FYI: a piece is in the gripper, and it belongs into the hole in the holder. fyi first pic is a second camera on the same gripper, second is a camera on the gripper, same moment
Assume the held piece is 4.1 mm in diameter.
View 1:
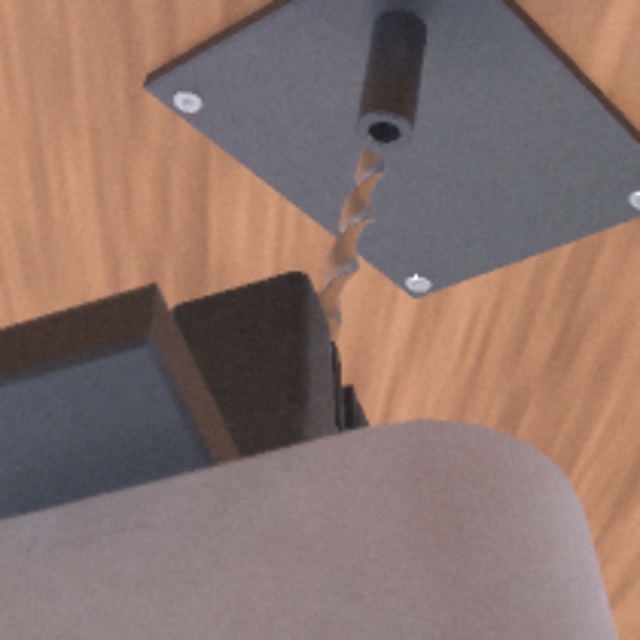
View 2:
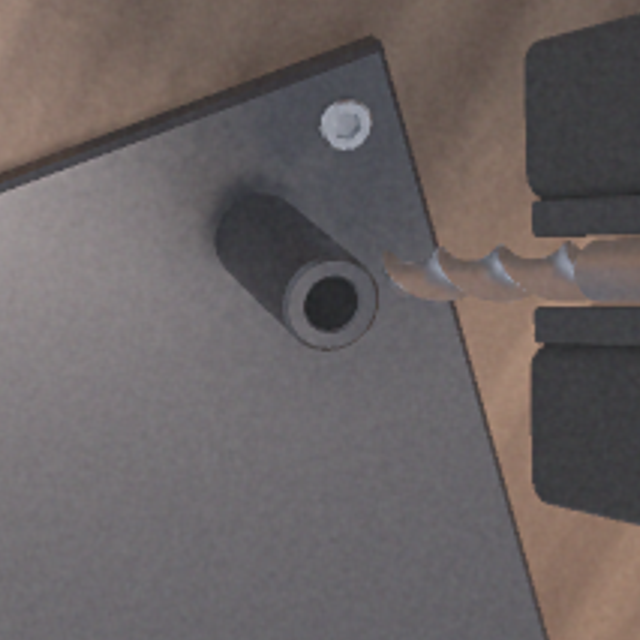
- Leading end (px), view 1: [375, 159]
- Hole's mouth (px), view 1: [384, 133]
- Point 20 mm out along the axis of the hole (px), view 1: [366, 252]
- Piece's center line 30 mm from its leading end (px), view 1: [328, 306]
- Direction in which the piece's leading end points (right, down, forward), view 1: [0.23, -0.63, 0.74]
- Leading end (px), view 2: [396, 274]
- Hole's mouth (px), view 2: [332, 304]
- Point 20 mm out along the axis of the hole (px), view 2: [420, 384]
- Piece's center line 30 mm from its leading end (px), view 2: [577, 271]
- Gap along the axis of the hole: 9.0 mm
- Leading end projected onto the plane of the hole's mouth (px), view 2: [357, 242]
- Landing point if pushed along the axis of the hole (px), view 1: [383, 107]

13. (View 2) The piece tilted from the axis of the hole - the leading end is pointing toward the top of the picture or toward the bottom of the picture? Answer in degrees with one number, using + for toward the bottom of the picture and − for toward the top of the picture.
+16

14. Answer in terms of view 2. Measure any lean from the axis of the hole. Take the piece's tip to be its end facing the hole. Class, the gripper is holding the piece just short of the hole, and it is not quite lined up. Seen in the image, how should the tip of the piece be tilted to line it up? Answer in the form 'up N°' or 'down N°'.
up 16°

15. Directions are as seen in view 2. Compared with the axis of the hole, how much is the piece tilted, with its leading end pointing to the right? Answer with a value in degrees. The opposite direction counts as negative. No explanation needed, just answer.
-3

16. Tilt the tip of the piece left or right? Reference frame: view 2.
Right

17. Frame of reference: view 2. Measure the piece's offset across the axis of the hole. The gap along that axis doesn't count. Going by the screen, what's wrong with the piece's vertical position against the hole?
It's high

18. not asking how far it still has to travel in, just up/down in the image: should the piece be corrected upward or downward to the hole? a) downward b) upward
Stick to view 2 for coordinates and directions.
a
